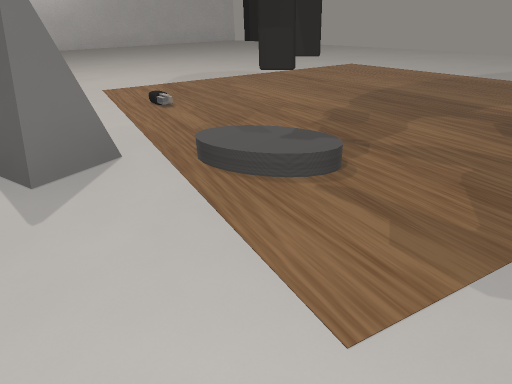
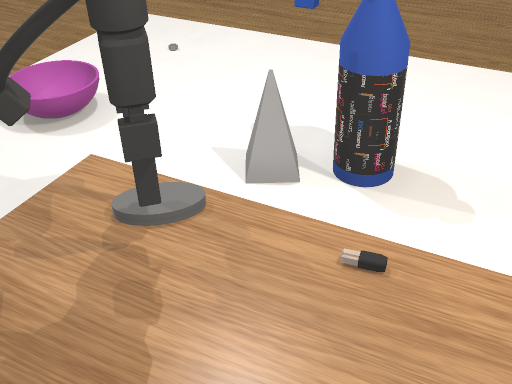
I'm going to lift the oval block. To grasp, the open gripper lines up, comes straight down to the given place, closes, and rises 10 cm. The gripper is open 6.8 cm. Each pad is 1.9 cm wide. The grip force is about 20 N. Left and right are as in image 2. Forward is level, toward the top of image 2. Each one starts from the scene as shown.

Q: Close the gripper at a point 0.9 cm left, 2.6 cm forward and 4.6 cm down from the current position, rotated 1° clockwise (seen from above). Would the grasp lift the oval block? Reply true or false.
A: true

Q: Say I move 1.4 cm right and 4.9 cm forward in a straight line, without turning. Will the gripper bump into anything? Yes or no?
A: No

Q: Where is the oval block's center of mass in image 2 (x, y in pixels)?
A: [159, 203]

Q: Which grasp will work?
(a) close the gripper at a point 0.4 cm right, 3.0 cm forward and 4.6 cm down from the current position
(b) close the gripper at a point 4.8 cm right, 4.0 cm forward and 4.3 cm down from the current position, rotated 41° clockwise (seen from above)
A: (a)

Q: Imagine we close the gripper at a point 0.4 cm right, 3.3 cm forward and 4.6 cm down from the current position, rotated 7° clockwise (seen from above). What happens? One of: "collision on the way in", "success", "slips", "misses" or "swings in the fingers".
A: success

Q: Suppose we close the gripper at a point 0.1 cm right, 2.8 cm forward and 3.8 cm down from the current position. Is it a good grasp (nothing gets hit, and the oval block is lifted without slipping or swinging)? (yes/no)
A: no

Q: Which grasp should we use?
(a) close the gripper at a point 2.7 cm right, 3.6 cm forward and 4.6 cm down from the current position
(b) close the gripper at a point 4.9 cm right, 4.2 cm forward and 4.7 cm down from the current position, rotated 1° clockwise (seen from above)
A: (a)

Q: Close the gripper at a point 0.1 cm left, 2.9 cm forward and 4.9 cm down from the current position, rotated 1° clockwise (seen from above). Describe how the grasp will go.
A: It's held firmly, and lifts cleanly.

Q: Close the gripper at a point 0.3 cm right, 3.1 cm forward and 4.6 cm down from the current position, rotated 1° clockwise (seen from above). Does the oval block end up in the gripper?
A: Yes

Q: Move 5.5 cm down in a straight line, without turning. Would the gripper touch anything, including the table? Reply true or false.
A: true

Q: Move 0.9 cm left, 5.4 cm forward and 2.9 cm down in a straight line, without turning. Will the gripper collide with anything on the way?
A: No
